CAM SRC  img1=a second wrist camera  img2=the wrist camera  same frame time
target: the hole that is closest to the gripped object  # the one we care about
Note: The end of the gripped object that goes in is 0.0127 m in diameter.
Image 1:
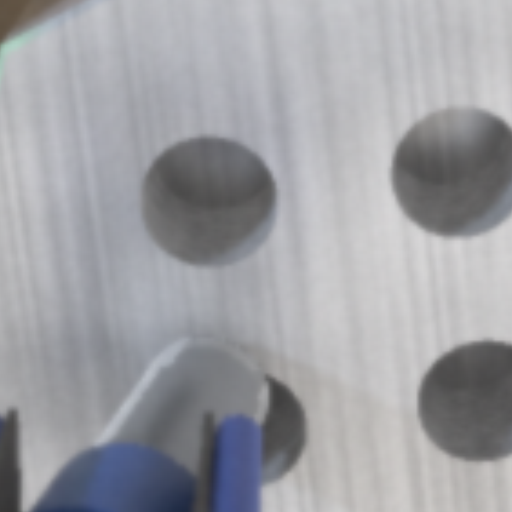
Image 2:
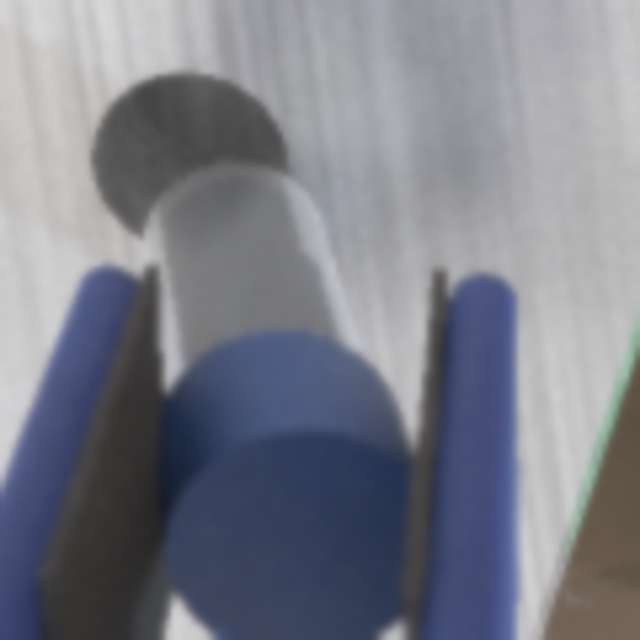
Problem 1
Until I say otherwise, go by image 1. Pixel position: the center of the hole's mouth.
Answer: (240, 430)

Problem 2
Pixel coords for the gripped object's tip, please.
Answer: (210, 389)

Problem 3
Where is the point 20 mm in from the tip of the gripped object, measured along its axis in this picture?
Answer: (164, 463)

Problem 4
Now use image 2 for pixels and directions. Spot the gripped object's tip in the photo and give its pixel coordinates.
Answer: (233, 239)

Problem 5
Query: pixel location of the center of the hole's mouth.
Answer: (190, 164)

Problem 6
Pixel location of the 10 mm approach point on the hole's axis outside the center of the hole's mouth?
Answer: (173, 215)

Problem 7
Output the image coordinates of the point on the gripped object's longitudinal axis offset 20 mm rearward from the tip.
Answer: (258, 354)

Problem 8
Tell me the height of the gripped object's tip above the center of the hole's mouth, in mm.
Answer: 1.2

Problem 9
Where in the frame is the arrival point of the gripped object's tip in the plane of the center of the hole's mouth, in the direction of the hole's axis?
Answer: (234, 233)

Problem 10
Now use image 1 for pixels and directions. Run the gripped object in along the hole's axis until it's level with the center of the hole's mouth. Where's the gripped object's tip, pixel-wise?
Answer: (210, 384)

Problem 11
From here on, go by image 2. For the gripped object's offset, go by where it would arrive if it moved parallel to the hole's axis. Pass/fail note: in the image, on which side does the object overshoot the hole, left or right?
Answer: Right

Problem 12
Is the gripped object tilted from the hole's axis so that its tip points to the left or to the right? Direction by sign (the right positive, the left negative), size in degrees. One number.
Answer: -10

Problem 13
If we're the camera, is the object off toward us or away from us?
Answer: away from us

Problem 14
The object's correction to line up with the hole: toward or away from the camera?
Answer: Toward
